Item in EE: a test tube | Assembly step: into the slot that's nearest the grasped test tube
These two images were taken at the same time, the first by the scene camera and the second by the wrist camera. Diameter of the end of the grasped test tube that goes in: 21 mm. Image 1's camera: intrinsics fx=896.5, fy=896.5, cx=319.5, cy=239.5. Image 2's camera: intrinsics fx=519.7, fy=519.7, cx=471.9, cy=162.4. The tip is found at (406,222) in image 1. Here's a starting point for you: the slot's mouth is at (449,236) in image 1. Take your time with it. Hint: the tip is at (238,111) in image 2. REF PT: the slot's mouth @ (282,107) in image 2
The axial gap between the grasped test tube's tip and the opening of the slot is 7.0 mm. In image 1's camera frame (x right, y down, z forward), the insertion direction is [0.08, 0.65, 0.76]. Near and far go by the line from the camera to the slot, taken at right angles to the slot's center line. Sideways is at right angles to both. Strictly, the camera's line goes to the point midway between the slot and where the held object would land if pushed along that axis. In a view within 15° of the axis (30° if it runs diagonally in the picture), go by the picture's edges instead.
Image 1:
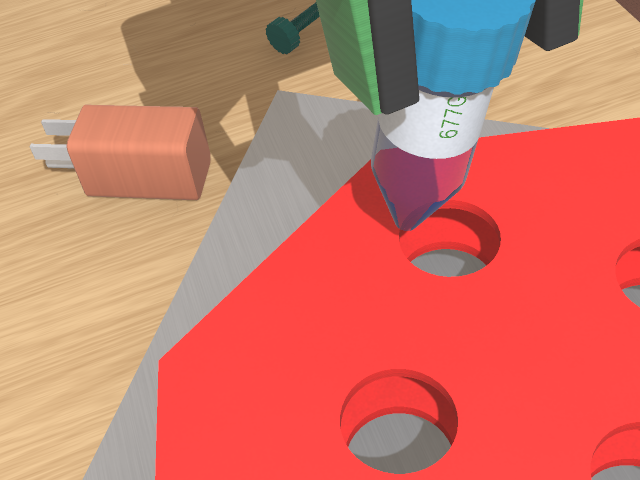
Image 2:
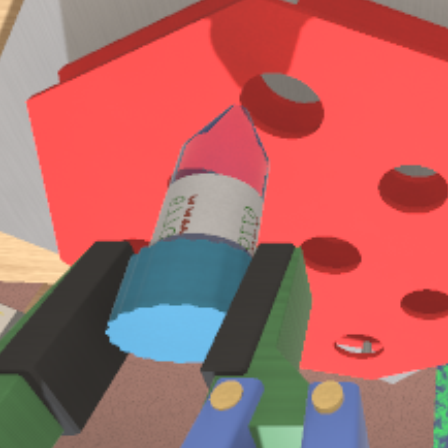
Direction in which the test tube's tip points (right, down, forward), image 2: [-0.13, -0.74, 0.66]
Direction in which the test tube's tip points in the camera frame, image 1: [-0.08, 0.63, 0.78]
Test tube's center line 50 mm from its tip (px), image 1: (445,53)
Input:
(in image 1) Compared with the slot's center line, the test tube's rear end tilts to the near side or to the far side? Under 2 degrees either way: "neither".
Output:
neither
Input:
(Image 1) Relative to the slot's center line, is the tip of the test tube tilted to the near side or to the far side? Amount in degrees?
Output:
Far side, 1 degree
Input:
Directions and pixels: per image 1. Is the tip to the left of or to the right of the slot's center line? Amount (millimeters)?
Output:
Left, 10.2 mm
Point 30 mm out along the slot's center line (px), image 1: (453,145)
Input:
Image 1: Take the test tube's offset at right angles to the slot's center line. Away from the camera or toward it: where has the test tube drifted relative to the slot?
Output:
Toward it
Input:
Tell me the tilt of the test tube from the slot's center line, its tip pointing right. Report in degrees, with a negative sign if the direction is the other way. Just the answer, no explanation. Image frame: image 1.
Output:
-9
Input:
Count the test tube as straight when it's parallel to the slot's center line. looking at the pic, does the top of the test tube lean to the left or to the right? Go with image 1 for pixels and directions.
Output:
right
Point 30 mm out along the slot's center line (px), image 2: (251,178)
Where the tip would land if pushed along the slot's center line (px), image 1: (406,241)
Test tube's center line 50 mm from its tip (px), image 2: (200,267)
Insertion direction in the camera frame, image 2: [-0.01, -0.68, 0.74]
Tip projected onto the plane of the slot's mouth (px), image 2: (245,96)
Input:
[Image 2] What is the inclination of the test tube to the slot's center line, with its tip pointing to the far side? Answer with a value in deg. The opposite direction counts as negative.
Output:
-1
